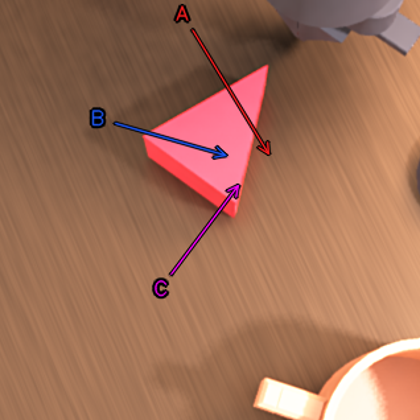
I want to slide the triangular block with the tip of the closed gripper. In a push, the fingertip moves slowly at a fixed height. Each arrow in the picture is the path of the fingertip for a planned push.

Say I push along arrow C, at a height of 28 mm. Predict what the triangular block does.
It slides, and turns counterclockwise by about 30° (seen from above).
